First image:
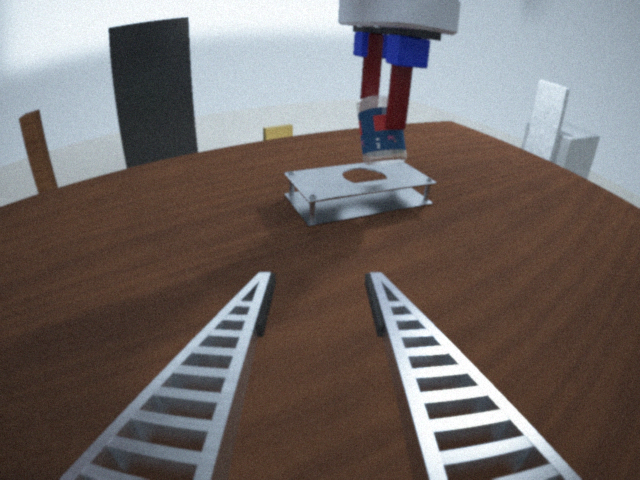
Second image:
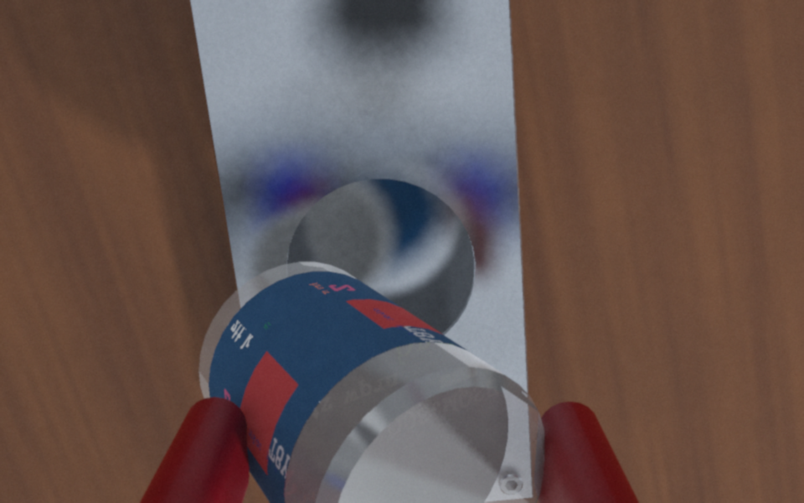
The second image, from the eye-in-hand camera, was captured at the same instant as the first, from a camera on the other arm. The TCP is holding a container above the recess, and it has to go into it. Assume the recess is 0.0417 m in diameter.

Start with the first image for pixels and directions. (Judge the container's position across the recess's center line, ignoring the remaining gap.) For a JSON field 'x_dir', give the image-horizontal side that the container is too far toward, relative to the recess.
right
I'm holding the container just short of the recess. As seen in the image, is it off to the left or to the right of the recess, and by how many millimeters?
To the right, 17.3 mm
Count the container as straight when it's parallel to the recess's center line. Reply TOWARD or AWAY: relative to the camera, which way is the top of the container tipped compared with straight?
AWAY
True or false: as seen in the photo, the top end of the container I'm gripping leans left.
True
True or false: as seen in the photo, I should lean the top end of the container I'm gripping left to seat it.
False
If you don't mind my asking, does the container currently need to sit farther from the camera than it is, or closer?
farther
